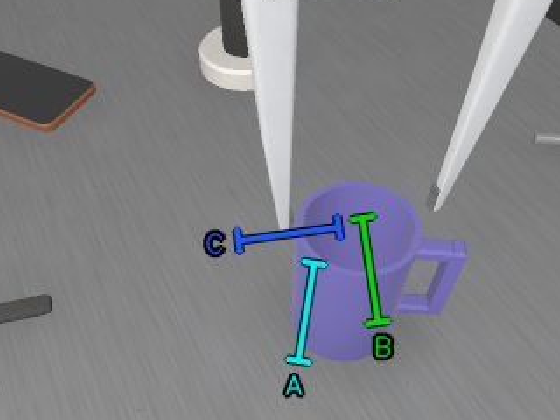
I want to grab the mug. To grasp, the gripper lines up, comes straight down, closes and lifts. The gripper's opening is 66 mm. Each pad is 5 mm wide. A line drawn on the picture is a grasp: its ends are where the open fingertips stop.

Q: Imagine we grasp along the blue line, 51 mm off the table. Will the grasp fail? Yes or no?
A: Yes
